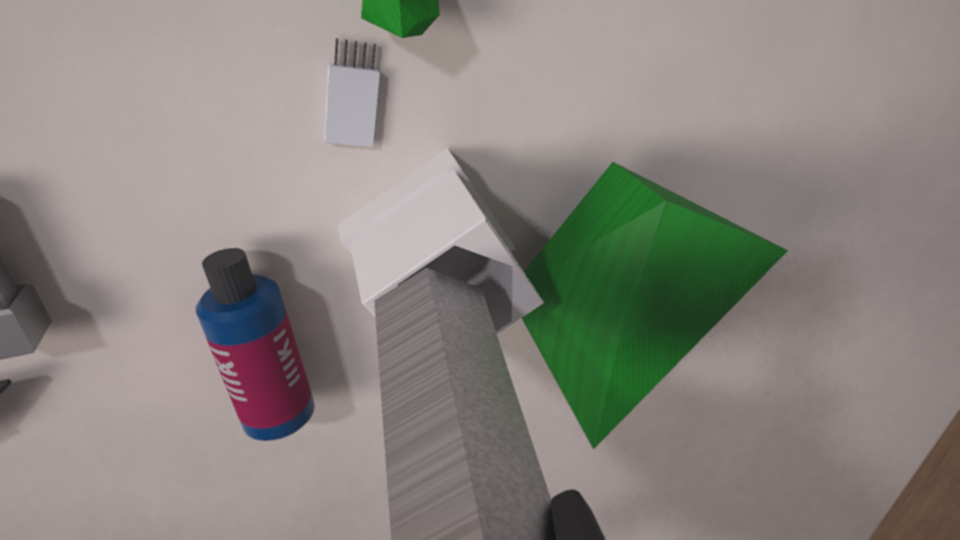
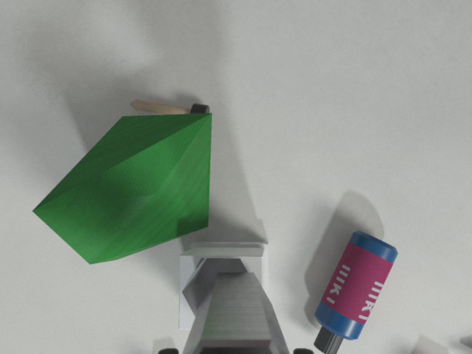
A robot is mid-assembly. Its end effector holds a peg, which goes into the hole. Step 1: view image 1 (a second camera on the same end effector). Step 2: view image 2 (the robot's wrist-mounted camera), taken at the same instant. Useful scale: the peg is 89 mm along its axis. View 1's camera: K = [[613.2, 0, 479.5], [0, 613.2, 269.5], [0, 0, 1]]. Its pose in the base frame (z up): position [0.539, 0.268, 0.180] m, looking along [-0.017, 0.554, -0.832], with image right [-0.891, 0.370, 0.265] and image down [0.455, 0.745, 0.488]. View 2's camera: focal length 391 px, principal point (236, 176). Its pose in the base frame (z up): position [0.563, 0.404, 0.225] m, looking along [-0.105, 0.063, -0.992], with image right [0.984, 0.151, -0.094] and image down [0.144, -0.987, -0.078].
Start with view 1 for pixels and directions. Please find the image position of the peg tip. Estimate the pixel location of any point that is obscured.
(429, 315)
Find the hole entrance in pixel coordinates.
(457, 303)
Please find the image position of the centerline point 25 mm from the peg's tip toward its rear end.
(442, 381)
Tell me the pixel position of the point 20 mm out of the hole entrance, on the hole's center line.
(476, 347)
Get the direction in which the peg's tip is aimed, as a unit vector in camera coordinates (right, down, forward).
[-0.18, -0.54, 0.82]
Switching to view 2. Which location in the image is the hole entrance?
(220, 292)
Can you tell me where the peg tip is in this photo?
(235, 303)
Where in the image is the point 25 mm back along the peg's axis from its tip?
(235, 319)
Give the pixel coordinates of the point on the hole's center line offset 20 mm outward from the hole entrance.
(213, 303)
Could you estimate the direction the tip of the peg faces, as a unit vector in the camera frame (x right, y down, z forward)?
[0.00, 0.07, 1.00]
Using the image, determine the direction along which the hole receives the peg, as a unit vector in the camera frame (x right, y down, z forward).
[0.09, 0.08, 0.99]
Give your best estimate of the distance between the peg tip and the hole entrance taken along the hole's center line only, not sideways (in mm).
2.9
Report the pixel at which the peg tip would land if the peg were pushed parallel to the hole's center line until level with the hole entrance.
(236, 301)
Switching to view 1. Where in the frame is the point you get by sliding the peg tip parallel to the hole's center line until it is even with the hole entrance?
(427, 309)
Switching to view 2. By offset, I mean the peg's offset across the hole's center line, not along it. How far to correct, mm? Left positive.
7.3 mm
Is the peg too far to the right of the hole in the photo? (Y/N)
Y
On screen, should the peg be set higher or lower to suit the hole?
higher
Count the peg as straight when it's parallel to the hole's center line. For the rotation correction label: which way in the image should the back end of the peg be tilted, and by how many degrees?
Left, 5.4°
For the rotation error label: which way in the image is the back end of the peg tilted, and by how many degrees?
Right, 5.4°
